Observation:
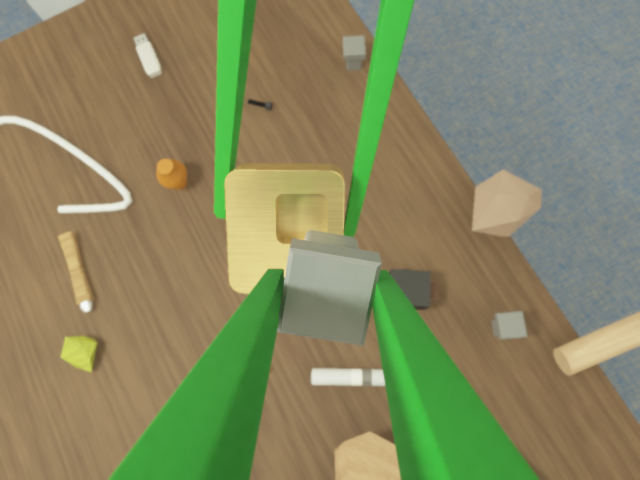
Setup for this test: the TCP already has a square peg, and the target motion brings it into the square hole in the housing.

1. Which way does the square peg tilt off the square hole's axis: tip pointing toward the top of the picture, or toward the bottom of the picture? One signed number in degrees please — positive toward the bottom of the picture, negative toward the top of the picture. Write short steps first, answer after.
Tip at x=327, y=258
20 mm back along its center line: x=327, y=284
If it were straight, that would be at x=327, y=284
The difference has a component of 0.0 px toward the bottom of the picture
At about 3.98 px/mm, that's 0.0 / 3.98 = 0.0 mm
Its tail end leans asin(0.0 / 20) = 0° that way
Final answer: 0
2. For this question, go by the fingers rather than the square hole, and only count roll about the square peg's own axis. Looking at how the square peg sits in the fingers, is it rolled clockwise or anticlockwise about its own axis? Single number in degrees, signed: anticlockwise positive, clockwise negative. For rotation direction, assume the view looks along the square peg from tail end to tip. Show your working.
Across its tip, its midline runs from x=302, y=254 to x=353, y=262
Square in the fingers, that would run from x=301, y=258 to x=354, y=258
So it's rolled about 9° clockwise
Final answer: -9
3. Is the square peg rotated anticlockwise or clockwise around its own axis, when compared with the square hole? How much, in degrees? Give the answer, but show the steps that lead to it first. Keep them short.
Across its tip, its midline runs from x=302, y=254 to x=353, y=262
Matched to the square hole, that would run from x=301, y=258 to x=354, y=258
So it's rolled about 9° clockwise
Final answer: Clockwise, 9°
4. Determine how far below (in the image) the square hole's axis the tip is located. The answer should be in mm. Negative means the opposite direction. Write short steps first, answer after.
Tip at x=327, y=258, square hole at x=301, y=219
Gap along the axis ≈ 20.3 mm
Pushed straight in, it lands at x=328, y=238
Its miss has a component of 18.9 px toward the bottom of the picture
Scale that way ≈ 3.1 px/mm
Offset = 18.9 / 3.1 = 6.1 mm
Final answer: +6.1
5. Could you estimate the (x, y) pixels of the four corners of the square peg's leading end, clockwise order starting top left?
x=306, y=229, x=358, y=237, x=348, y=286, x=298, y=278
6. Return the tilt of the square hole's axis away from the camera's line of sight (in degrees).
14°
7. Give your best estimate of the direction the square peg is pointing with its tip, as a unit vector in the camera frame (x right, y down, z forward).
[0.02, -0.27, 0.96]
